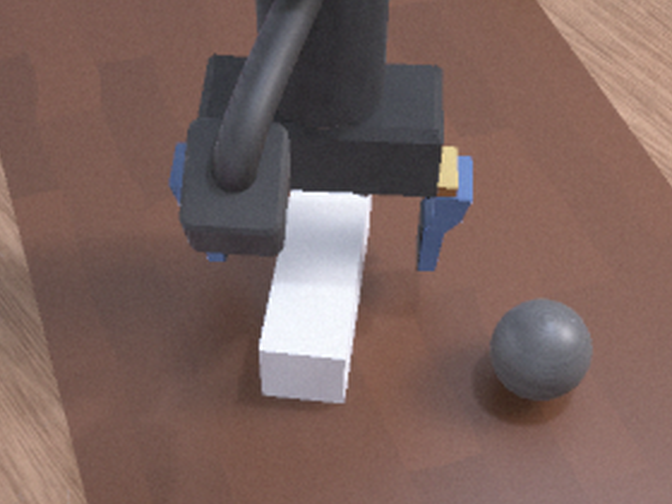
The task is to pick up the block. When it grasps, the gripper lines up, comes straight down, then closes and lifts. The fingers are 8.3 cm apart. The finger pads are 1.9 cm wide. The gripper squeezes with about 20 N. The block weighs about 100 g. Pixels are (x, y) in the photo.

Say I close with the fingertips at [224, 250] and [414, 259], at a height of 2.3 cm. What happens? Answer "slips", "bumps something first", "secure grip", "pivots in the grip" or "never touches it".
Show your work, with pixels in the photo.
Way in: clear.
The fingers overlap it by 0.9 cm from their tips.
Width at the pads: 3.5 cm
Once gripped, the pads press on it head-on.
Weight: about 100 g
Center of mass: [319, 281], 0.9 cm horizontally from the middle of where it's gripped
The pads can hold that.
Answer: secure grip
